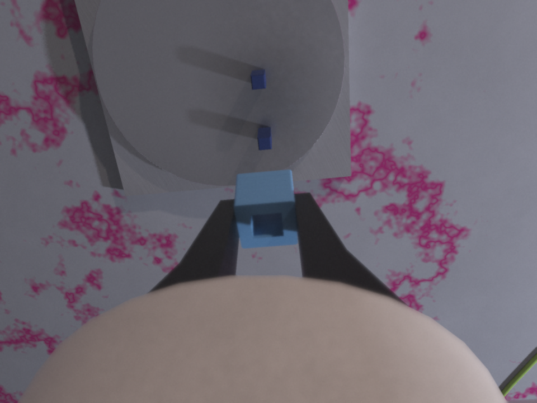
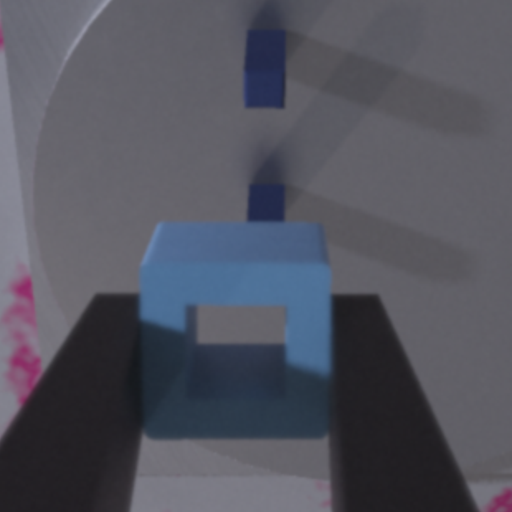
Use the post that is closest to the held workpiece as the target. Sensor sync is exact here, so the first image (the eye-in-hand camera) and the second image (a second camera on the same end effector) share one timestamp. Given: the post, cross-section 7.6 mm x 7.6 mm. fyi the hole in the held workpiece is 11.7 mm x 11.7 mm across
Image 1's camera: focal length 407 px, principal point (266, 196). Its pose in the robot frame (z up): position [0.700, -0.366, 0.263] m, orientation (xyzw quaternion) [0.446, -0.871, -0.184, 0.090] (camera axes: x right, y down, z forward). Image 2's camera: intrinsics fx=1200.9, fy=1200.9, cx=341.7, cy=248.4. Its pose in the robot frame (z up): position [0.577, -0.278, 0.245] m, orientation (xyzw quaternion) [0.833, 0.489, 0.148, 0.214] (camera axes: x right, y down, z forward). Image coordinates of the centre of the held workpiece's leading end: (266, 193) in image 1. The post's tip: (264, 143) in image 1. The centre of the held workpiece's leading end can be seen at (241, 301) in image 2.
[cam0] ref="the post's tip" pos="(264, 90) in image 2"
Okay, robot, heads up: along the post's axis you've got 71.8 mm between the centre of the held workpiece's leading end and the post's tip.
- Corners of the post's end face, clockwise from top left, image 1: (258, 138), (269, 137), (270, 148), (259, 149)
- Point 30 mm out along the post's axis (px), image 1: (263, 160)
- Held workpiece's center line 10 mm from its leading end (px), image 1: (266, 209)
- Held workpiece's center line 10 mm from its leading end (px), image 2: (238, 326)
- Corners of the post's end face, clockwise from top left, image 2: (246, 73), (282, 74), (281, 106), (247, 106)
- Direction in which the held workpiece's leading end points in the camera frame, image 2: [-0.05, -0.26, 0.96]
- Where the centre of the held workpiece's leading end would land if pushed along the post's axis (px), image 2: (255, 90)
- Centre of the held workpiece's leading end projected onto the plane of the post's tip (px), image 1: (267, 143)

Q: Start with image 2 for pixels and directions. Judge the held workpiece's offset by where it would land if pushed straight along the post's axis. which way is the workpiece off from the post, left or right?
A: left

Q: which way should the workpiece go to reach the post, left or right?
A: right

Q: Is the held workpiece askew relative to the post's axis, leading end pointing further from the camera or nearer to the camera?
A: Further

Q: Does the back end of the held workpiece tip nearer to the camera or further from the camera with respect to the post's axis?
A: Nearer
